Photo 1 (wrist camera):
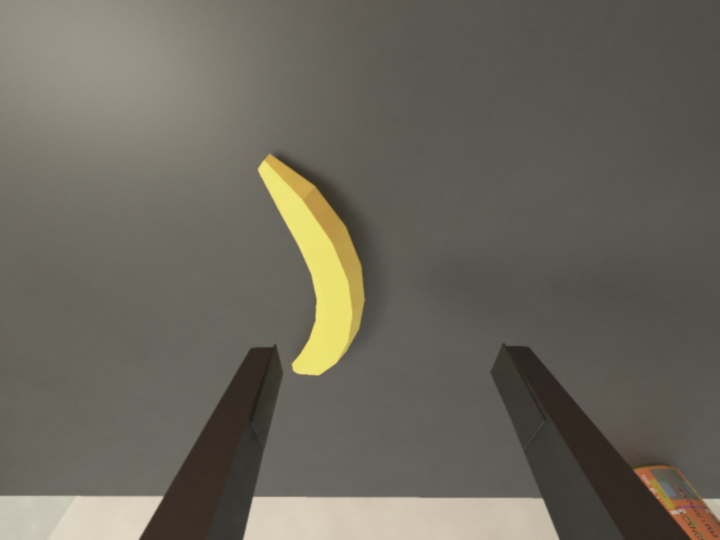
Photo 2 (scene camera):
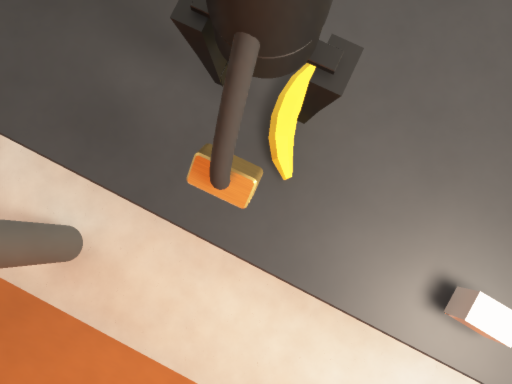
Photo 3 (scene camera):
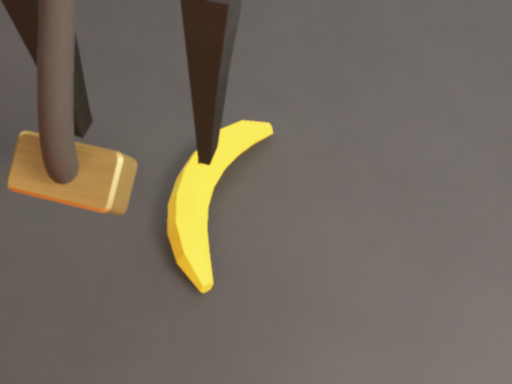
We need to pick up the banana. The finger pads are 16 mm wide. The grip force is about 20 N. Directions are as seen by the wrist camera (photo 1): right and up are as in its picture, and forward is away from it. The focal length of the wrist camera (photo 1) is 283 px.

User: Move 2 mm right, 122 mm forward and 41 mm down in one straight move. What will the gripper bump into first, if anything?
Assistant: The banana
